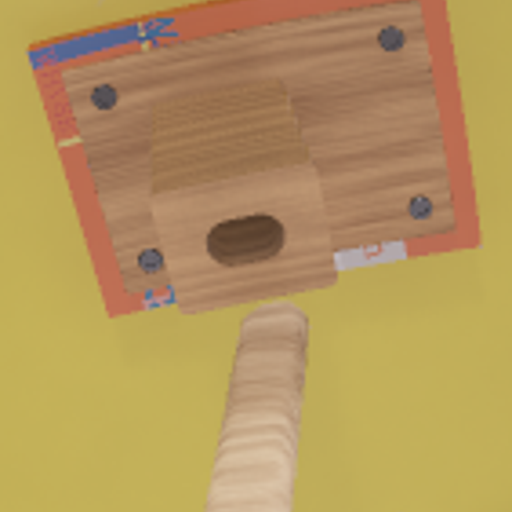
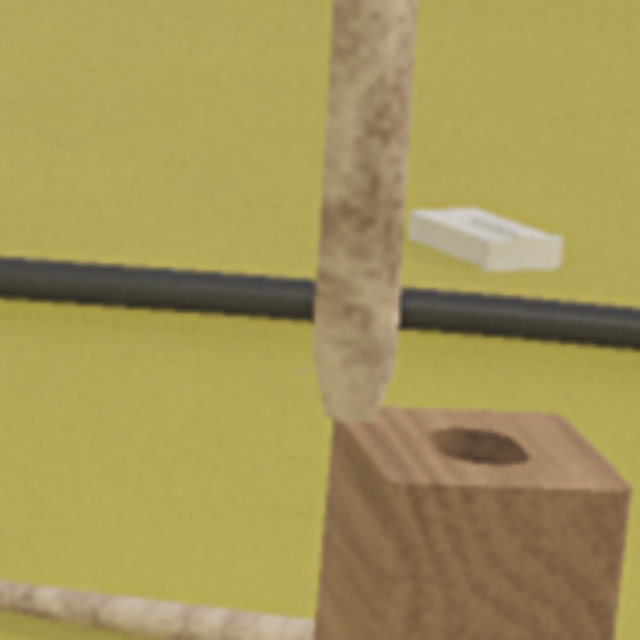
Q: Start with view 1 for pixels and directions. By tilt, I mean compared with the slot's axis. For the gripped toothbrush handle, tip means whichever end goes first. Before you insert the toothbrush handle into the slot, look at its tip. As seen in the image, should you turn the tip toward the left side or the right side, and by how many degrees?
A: The left side, 8 degrees

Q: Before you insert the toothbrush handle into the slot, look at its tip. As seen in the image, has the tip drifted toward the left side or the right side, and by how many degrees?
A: The right side, 8 degrees

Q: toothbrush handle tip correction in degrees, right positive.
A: -8

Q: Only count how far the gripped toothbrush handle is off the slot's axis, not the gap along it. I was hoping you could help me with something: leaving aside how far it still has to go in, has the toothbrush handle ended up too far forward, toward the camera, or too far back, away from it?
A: back

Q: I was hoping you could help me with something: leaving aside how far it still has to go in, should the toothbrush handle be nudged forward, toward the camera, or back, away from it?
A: forward

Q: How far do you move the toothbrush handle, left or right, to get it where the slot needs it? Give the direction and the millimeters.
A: 2.2 mm left

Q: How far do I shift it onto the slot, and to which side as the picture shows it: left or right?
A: 2.2 mm to the left
